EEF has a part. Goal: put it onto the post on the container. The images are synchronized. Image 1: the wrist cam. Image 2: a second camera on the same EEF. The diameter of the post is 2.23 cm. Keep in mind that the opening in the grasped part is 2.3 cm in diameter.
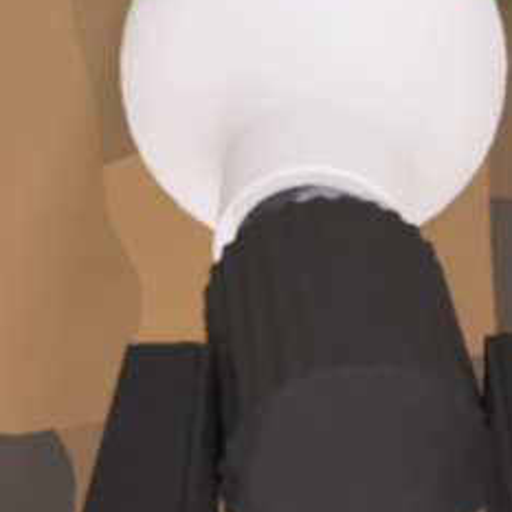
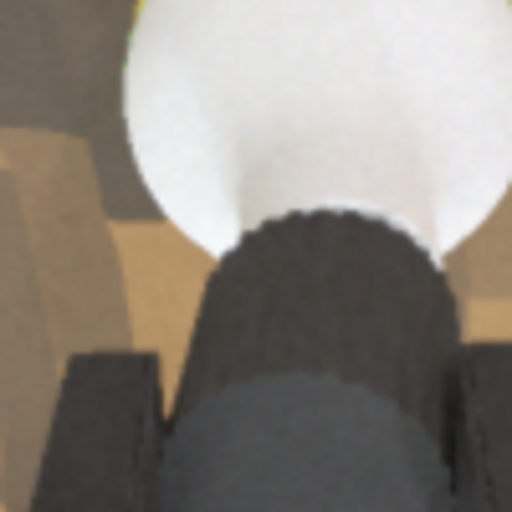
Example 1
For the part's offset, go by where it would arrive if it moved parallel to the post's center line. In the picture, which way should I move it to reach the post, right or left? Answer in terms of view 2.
right

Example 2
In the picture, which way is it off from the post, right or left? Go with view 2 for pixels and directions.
left

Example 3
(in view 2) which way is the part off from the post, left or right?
left

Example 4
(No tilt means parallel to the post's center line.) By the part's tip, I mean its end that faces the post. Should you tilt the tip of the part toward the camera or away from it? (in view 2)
toward

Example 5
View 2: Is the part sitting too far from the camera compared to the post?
No

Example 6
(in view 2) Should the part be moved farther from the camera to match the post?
Yes

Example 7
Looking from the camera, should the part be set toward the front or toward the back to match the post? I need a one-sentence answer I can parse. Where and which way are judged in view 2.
It should be set toward the back.

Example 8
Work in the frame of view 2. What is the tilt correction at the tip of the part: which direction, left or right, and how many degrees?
Left, 5.8°

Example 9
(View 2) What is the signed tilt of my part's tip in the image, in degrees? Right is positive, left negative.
5.8°

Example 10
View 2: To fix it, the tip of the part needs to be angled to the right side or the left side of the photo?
It needs to be angled to the left side.
